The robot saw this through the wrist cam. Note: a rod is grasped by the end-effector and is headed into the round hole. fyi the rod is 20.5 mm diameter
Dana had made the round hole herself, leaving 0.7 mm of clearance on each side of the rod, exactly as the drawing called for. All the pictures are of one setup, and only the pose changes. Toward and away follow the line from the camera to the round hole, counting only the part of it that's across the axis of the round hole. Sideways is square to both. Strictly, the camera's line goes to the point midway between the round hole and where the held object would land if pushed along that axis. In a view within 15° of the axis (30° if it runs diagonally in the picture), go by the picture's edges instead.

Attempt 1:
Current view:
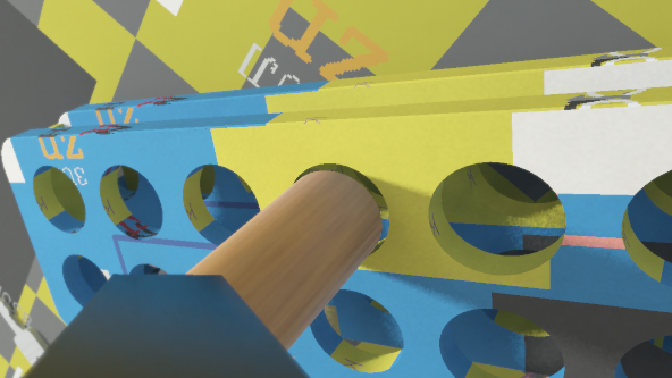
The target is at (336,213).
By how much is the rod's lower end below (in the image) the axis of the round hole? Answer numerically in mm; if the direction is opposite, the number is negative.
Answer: 0.0
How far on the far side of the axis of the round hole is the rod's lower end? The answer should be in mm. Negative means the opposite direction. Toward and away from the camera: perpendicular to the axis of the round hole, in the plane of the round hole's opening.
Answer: 0.0

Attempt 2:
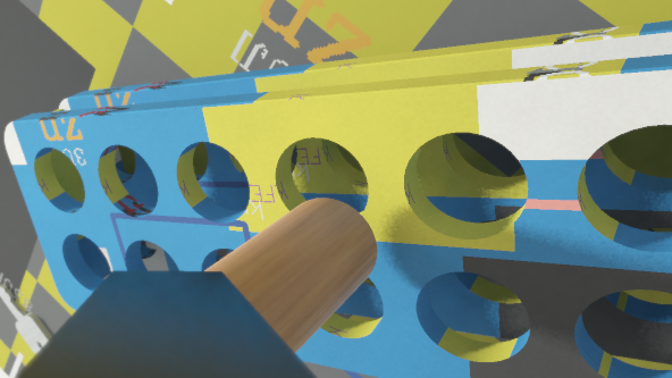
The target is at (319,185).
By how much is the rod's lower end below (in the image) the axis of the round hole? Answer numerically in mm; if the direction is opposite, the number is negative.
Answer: 10.3

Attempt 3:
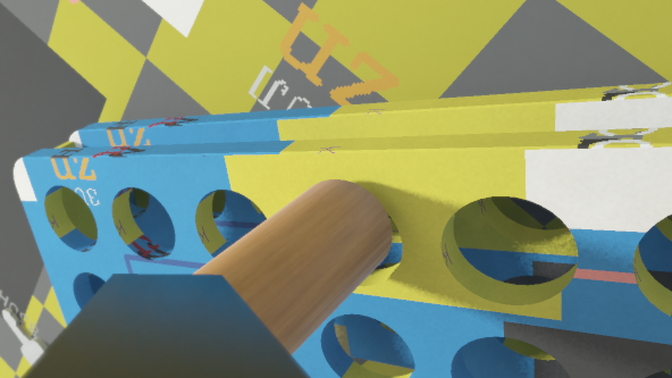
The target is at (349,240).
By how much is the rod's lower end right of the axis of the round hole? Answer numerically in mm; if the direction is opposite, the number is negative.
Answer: -2.9
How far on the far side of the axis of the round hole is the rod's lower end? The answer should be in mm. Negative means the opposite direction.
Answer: -3.6

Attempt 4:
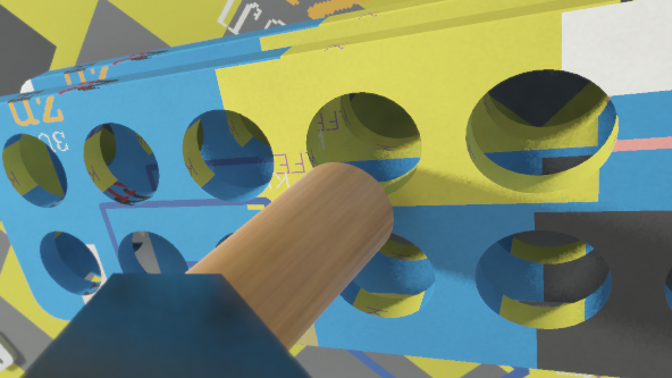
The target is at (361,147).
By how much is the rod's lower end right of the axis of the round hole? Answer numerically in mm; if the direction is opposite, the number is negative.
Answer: -0.3
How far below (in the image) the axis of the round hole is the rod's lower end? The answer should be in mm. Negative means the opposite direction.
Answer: 11.7

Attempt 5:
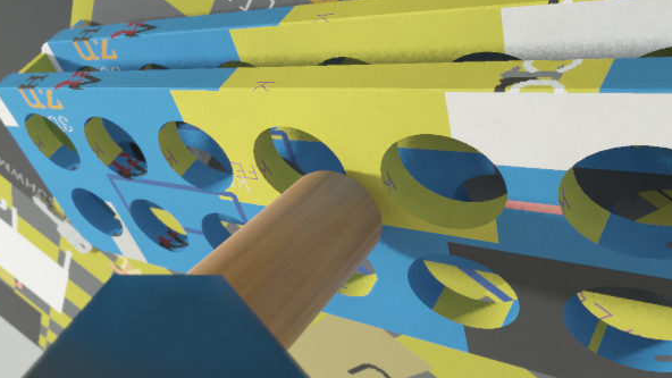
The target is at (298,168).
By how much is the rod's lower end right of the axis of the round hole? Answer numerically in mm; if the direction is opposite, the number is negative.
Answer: 11.3
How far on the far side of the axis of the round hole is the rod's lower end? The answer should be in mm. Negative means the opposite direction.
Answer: 0.4

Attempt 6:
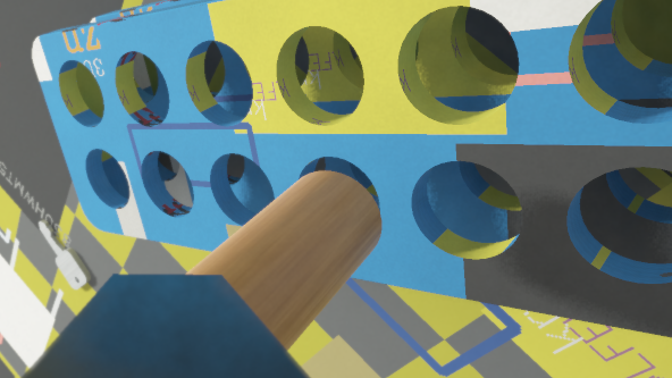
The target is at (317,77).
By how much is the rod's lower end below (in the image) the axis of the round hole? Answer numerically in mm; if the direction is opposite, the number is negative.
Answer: 26.0

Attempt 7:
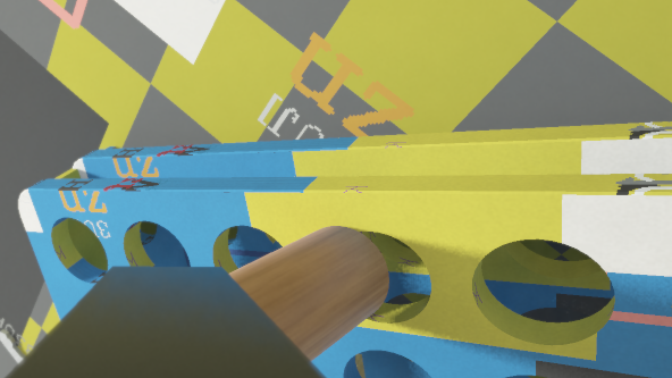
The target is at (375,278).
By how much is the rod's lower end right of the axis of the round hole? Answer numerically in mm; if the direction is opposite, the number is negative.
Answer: -6.2
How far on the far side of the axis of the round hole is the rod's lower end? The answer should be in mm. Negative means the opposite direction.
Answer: 2.0

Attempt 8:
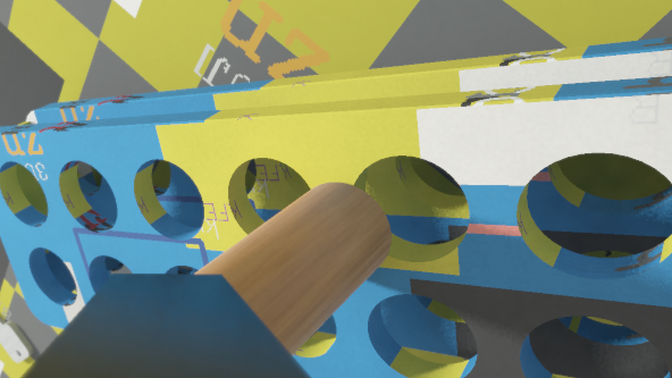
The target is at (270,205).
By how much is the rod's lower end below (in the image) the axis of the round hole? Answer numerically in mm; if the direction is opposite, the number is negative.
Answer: 13.7
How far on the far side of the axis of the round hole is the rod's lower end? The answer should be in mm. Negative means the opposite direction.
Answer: -9.3
